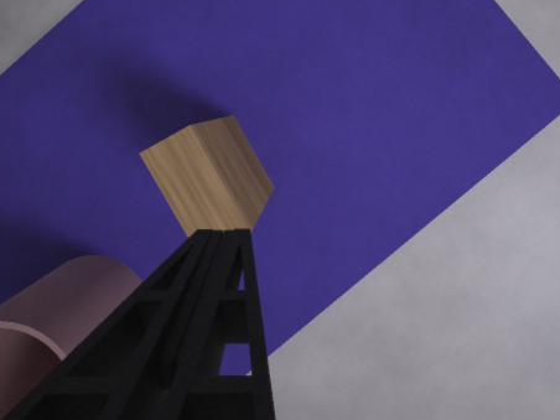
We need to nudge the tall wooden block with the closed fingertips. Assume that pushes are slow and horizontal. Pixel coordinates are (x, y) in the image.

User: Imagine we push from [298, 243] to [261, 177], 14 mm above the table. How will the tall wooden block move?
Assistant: It slides, and turns counterclockwise by about 10° (seen from above).
